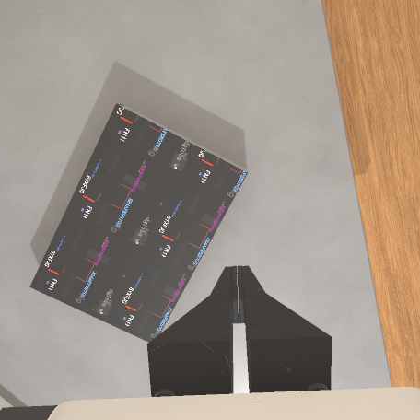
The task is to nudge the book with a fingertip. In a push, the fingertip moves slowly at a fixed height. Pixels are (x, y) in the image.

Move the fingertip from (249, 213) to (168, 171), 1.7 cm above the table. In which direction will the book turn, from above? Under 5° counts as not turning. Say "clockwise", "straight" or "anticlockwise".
anticlockwise
